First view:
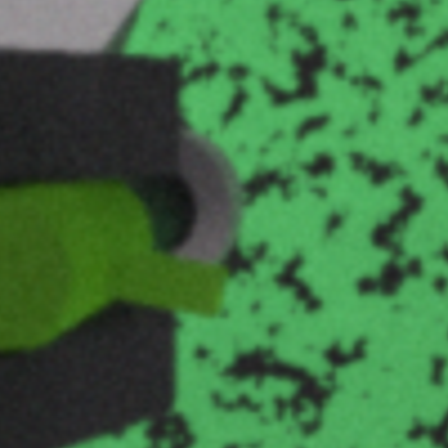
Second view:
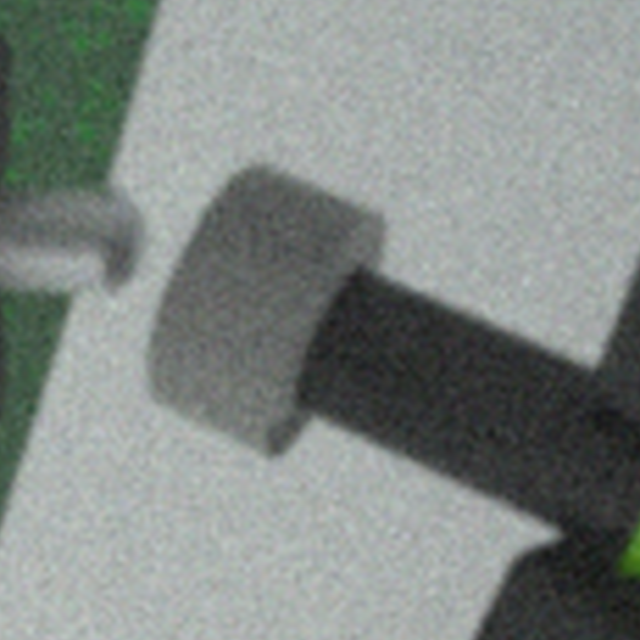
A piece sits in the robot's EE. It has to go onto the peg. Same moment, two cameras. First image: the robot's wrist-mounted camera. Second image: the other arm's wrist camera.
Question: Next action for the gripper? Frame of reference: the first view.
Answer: Swing the piece's rear end 14° to the right and 15° toward the top of the picture, pivoting on its leading end. Move the piece 1.7 mm to the left and 2.9 mm toward the top of the picture. Then guide it straight on.
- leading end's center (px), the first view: [168, 202]
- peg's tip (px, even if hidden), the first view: [150, 182]
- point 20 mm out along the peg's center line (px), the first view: [154, 137]
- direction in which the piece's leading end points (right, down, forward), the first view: [0.29, -0.05, 0.96]
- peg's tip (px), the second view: [140, 242]
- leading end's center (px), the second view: [210, 283]
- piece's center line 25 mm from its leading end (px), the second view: [589, 455]
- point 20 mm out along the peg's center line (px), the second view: [477, 260]
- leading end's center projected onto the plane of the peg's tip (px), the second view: [147, 278]
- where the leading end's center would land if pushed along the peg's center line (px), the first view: [167, 209]
